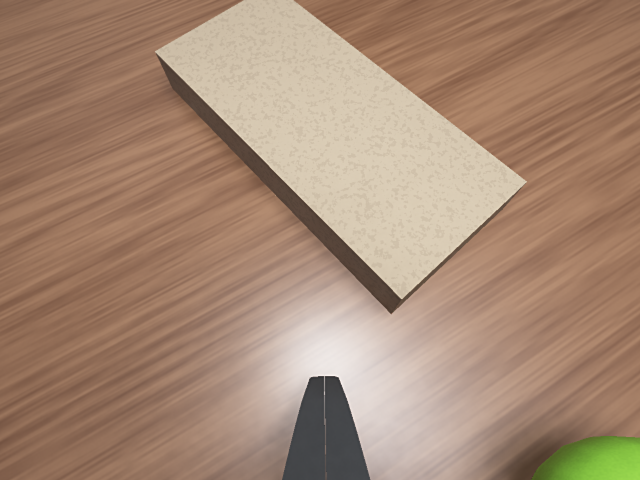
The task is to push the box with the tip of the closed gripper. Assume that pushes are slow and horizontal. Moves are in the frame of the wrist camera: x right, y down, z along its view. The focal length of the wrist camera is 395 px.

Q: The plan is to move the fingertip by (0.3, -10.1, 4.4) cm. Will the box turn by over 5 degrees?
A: Yes.
